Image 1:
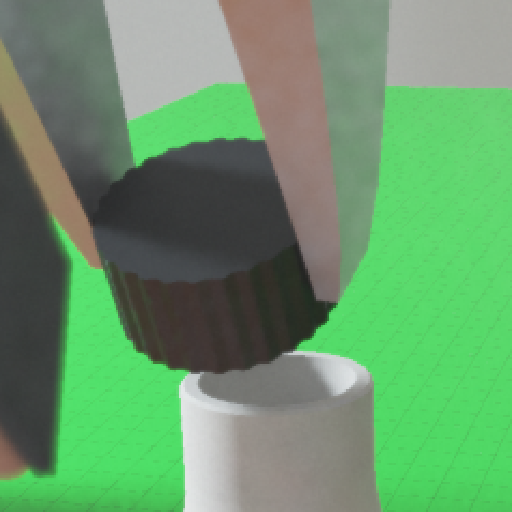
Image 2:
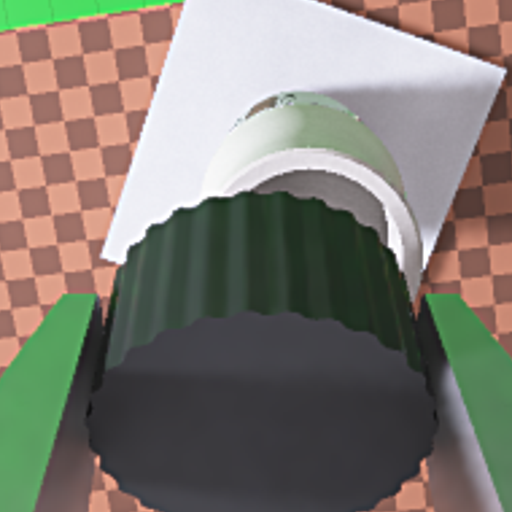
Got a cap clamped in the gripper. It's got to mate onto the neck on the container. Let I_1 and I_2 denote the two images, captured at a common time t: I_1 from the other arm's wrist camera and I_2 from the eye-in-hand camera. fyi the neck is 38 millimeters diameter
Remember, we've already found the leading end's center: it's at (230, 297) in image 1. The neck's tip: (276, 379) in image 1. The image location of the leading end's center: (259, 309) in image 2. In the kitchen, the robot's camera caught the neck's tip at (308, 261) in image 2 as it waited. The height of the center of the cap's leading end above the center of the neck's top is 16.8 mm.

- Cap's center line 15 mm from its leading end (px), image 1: (215, 236)
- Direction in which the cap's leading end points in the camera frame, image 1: [0.11, 0.71, 0.70]
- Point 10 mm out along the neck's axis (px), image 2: (310, 279)
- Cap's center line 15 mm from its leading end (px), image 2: (260, 391)
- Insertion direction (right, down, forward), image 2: [0.05, -0.18, 0.98]
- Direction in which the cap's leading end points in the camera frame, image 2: [0.00, -0.58, 0.81]
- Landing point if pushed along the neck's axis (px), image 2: (262, 276)
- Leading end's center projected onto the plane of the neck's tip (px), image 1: (235, 379)

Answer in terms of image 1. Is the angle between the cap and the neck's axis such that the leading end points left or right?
Right

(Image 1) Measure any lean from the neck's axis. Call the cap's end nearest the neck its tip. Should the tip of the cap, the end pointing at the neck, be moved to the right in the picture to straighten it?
No

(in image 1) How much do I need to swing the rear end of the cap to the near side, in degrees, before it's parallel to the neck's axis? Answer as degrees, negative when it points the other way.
-24

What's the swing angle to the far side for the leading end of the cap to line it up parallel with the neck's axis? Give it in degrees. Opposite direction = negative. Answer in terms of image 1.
-24

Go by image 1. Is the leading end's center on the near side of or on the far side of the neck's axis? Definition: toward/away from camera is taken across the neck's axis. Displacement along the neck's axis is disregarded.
Far side
